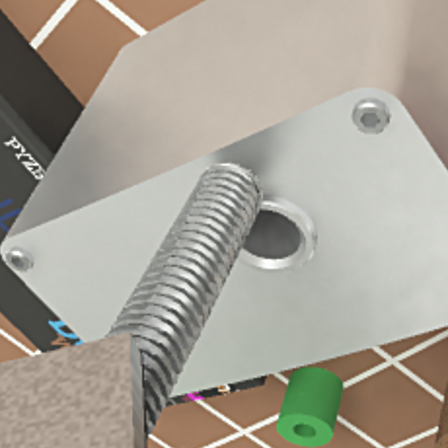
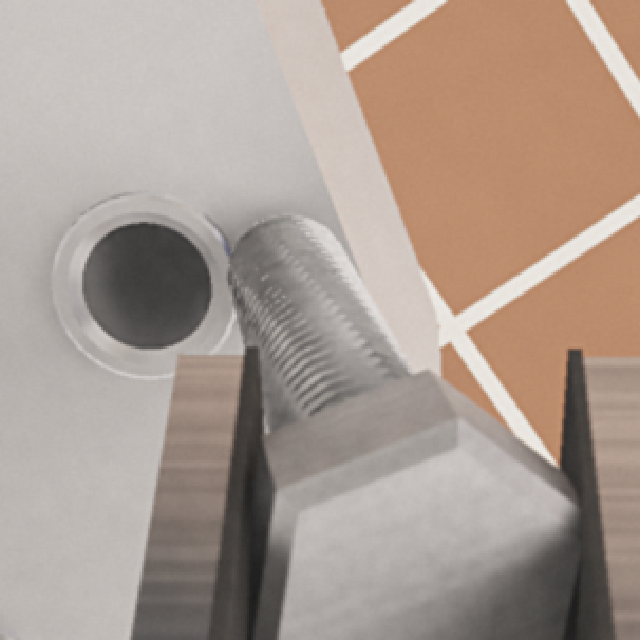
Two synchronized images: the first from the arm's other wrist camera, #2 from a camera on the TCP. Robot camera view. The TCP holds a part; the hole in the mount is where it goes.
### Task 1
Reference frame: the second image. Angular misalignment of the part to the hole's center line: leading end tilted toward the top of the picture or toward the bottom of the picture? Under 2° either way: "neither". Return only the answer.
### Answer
neither
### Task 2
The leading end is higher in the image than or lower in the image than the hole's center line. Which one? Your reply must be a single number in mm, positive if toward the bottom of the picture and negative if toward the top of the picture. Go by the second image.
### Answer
-2.2
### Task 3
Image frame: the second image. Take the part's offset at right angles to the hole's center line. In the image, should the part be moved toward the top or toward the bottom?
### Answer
Bottom
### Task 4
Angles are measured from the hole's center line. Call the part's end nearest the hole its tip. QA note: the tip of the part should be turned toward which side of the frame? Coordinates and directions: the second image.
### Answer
Right
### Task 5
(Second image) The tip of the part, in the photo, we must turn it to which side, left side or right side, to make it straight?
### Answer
right
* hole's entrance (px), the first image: (265, 239)
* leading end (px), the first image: (231, 189)
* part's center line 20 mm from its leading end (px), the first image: (197, 254)
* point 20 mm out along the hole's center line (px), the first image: (239, 319)
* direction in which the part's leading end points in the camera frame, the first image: [0.38, -0.39, 0.84]
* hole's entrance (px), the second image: (145, 289)
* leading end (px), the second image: (286, 272)
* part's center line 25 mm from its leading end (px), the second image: (315, 340)
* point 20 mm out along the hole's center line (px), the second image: (113, 340)
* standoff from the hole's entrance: 2.1 mm
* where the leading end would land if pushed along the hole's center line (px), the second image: (287, 267)
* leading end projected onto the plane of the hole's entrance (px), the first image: (234, 182)
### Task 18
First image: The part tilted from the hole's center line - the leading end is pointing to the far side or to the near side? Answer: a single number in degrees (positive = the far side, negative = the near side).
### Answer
9
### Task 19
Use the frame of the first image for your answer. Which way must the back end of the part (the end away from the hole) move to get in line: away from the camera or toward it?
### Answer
Away from the camera
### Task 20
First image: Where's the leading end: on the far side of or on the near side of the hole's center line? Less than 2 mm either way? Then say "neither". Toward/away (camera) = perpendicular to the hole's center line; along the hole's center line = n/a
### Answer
near side
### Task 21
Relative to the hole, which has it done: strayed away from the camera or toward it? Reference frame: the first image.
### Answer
toward
